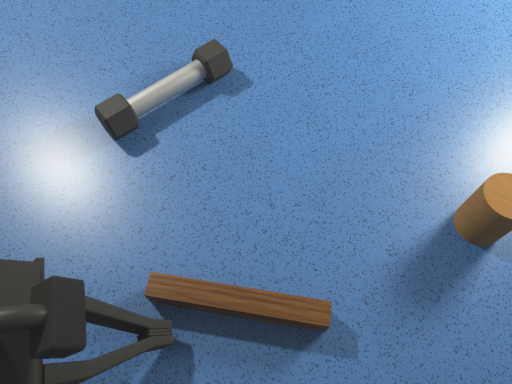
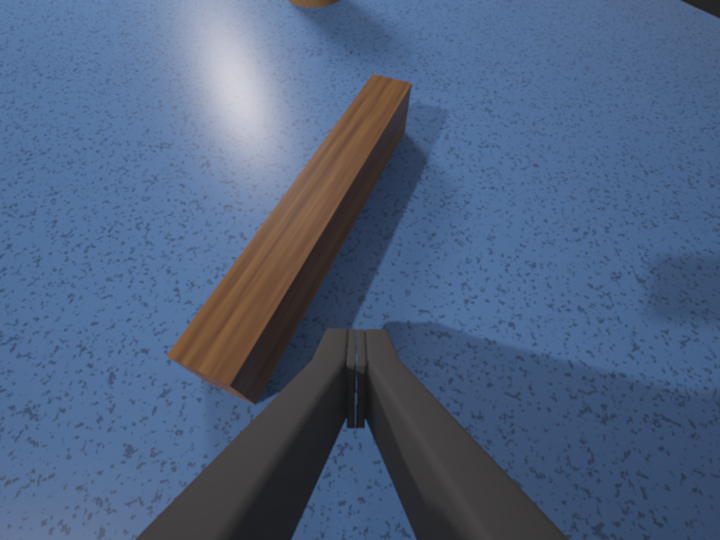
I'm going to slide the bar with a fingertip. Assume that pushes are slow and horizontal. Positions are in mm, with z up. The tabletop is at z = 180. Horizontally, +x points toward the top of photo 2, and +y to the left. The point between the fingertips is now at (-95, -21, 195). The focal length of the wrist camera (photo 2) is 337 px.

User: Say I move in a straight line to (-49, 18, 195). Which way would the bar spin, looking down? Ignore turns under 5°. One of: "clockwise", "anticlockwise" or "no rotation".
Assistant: clockwise

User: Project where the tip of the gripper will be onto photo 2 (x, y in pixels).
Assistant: (260, 243)

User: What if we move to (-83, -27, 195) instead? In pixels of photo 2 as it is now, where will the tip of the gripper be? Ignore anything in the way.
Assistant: (374, 321)
